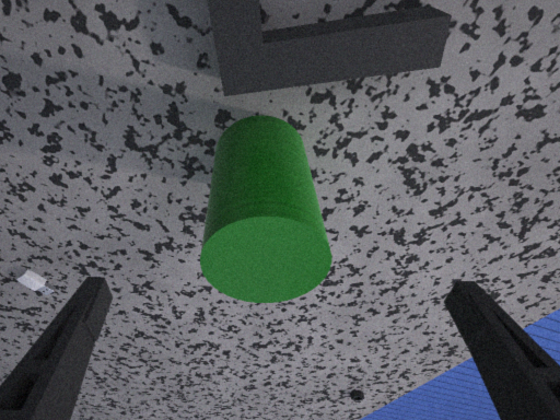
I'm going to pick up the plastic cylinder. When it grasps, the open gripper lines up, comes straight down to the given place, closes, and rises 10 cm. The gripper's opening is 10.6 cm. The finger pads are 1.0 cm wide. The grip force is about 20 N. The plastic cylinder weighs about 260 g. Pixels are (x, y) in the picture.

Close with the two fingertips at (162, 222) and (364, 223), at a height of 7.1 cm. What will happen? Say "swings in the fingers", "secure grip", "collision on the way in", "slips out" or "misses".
secure grip
